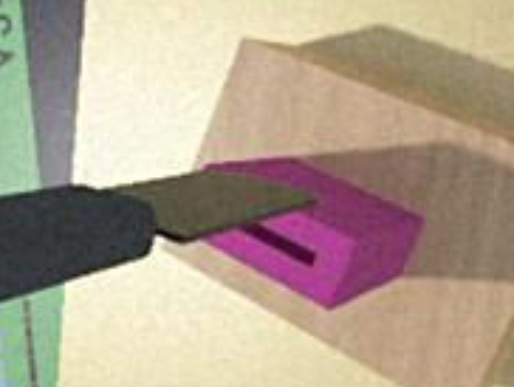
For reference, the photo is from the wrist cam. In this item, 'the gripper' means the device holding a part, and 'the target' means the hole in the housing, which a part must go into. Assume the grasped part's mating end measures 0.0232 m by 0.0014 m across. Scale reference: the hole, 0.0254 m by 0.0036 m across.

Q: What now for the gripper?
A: Roll the part 12° clockwise, as seen from its back end. Move the part 10.1 mm down in the image and 16.5 mm away from the camera. Then push it straight in.
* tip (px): [273, 183]
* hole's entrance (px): [263, 234]
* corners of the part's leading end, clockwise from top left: [233, 171], [316, 192], [316, 195], [233, 174]
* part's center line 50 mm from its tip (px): [152, 210]
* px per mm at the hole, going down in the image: 4.5
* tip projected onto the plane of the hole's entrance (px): [320, 176]
